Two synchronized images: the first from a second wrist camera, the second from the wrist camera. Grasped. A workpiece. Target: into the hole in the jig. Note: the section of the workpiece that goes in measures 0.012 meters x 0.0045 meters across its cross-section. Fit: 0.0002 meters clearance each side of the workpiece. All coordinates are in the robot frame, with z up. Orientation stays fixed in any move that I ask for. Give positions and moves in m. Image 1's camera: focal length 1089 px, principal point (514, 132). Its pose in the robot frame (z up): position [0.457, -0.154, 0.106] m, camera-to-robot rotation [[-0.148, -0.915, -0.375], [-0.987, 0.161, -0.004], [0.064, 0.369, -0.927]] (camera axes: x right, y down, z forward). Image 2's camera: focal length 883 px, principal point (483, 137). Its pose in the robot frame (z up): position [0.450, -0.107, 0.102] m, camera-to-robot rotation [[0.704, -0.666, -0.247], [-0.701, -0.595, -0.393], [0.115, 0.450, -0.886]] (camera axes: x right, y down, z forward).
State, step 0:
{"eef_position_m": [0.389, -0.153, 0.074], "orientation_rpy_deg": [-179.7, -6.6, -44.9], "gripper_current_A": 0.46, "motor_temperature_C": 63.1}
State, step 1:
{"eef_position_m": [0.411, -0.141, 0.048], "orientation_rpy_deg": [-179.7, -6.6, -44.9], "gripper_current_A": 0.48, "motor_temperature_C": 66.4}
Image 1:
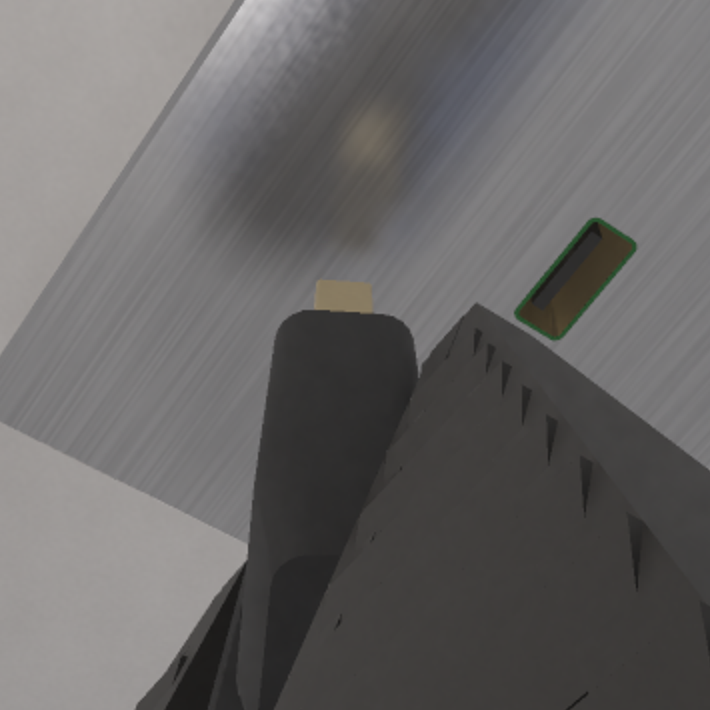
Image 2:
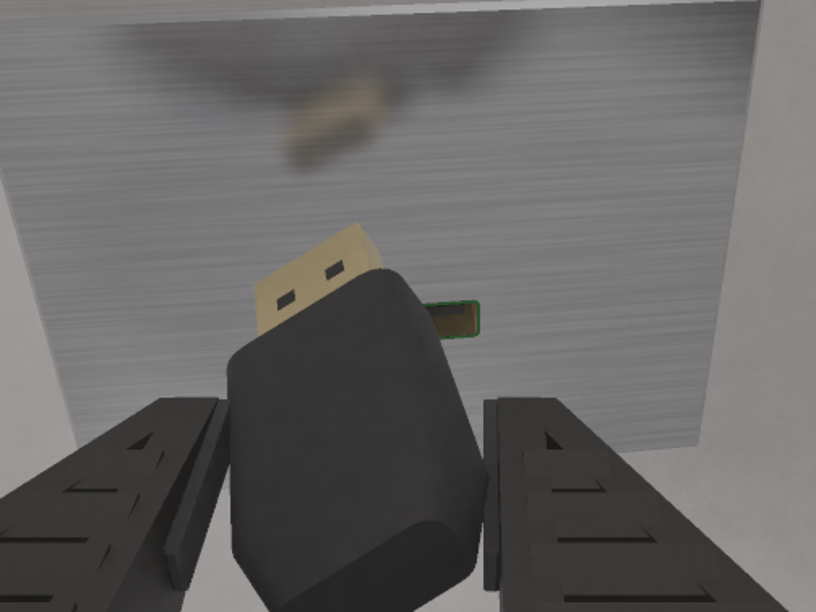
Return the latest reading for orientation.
[-179.7, -6.6, -44.9]
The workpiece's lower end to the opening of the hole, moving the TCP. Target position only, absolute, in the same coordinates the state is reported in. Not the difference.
[0.406, -0.162, 0.035]
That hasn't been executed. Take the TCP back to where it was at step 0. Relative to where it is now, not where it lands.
[-0.022, -0.012, 0.026]
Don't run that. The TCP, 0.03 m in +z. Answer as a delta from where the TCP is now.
[0.000, 0.000, 0.030]
